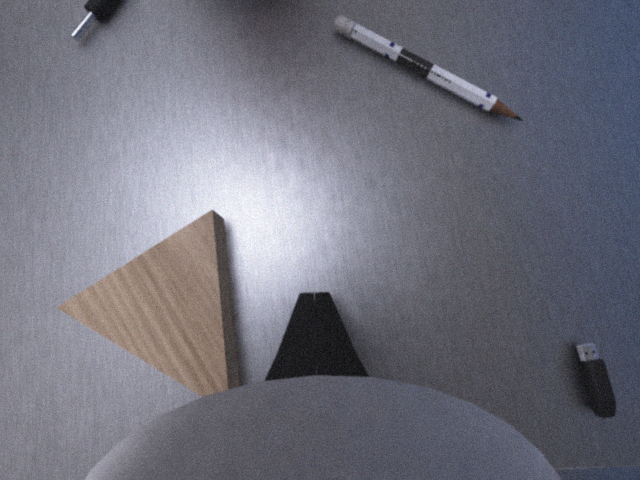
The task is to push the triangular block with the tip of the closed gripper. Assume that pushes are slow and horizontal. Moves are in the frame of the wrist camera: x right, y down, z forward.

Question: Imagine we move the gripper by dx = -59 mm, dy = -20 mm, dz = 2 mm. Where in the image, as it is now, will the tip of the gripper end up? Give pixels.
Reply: [192, 253]

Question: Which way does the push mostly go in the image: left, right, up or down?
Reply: left

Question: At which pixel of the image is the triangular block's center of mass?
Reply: [175, 305]

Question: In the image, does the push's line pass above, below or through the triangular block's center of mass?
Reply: Above it

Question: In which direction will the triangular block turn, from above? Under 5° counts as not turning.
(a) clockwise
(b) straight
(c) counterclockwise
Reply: c
